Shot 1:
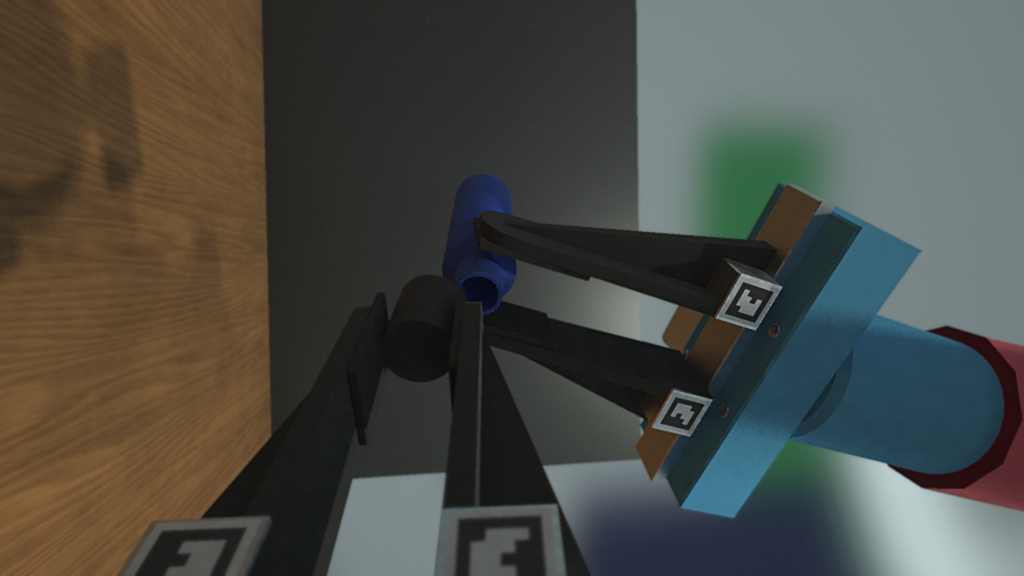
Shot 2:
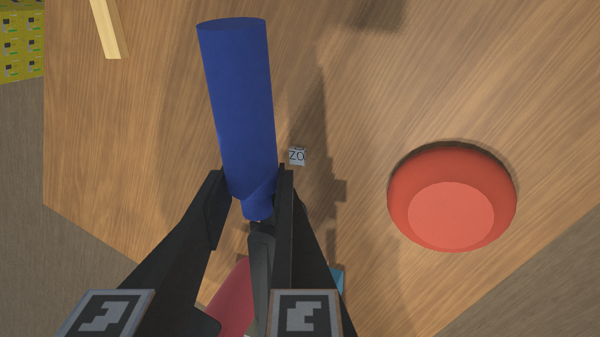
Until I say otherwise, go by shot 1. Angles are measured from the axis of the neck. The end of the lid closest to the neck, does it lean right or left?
It leans right.
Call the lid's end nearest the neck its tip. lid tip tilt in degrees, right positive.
2.8
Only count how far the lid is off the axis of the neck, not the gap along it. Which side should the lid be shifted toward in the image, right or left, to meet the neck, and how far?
Right, 13.4 mm
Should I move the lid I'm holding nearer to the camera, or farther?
I should move it nearer.
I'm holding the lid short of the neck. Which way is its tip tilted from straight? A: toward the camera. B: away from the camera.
A
